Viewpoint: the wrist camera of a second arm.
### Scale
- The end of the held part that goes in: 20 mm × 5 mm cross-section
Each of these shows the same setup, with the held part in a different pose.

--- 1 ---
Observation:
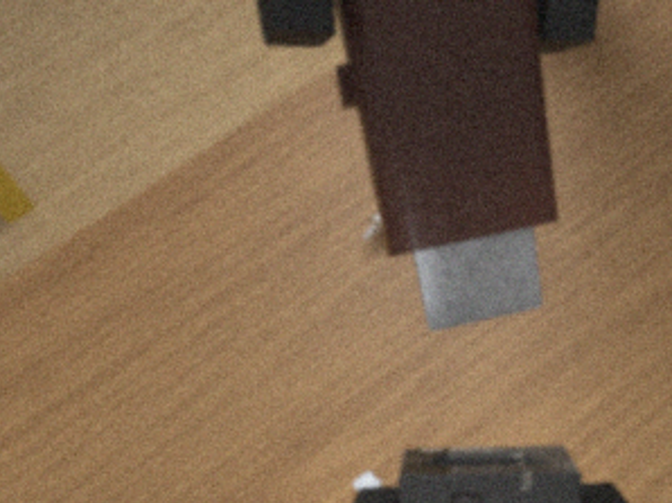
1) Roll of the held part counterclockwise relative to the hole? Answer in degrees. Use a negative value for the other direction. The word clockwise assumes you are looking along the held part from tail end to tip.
+10

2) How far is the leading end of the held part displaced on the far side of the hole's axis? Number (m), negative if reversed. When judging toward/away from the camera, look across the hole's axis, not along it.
+0.0034
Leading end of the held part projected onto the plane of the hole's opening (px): (483, 453)

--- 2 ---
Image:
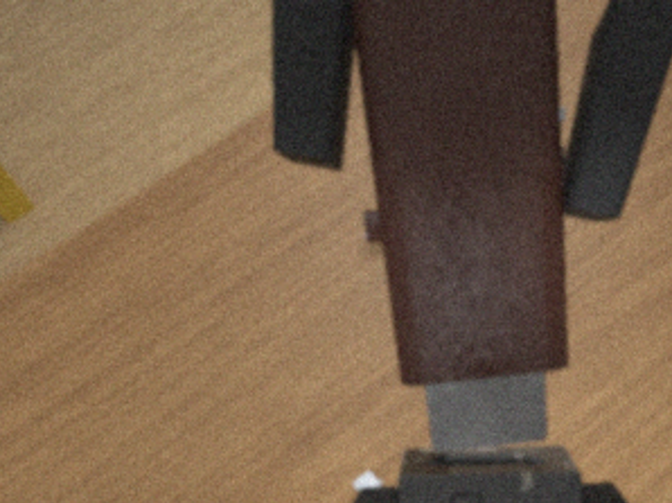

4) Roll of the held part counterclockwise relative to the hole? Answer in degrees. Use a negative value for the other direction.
0

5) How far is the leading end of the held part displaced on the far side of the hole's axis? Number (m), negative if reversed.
-0.0027
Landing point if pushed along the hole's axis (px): (489, 464)

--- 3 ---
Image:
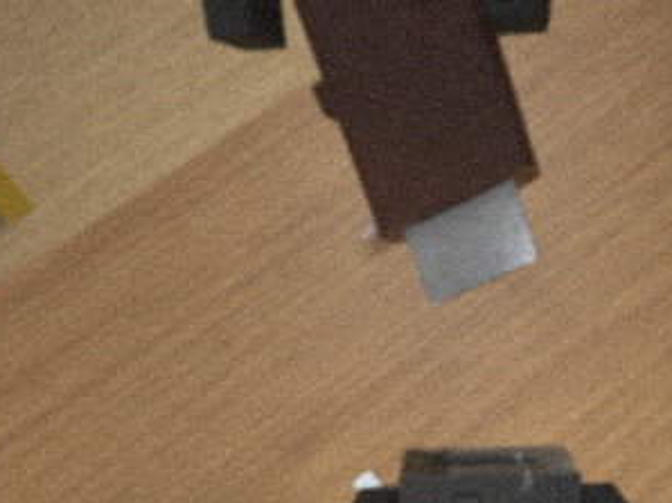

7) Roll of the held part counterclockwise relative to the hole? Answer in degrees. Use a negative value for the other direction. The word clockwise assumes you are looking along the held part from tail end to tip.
-15

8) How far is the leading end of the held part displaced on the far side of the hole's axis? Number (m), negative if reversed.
+0.0062
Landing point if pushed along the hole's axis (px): (484, 449)

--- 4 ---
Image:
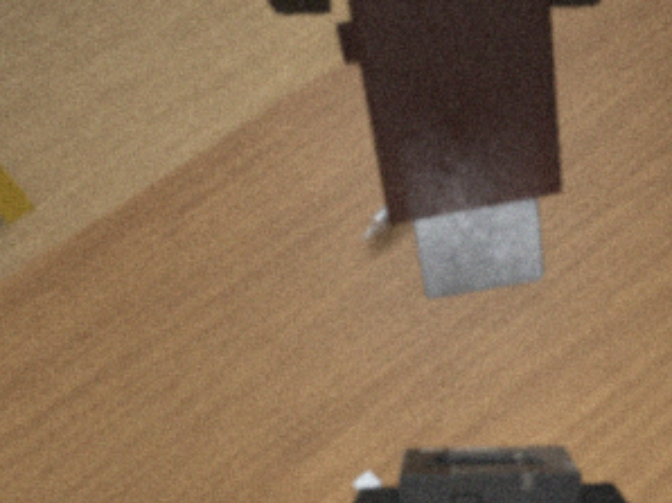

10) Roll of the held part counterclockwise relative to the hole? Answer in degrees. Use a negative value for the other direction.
0

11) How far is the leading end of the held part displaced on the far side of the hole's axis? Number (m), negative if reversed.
+0.0046
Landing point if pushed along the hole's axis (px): (483, 452)

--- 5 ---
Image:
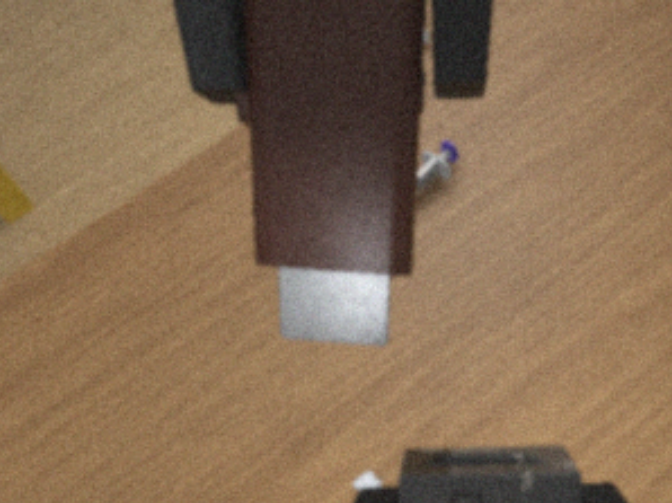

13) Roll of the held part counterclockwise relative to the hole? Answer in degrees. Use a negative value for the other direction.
0

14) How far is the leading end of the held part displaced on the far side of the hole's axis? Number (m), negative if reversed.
+0.0157
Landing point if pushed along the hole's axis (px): (344, 441)

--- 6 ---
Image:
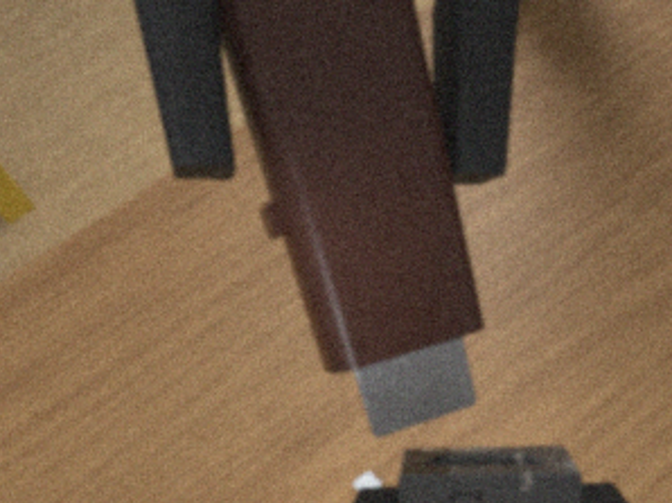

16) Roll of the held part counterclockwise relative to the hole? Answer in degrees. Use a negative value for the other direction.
+22

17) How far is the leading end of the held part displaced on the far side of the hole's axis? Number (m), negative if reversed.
+0.0007
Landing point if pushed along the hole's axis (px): (424, 459)

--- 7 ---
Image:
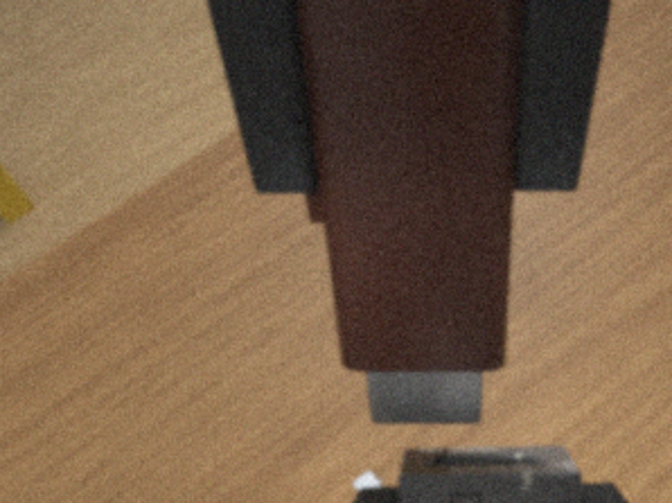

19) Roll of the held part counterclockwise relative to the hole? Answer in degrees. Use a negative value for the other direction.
-3

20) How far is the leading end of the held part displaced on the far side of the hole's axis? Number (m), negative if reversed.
+0.0040
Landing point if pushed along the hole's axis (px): (427, 454)
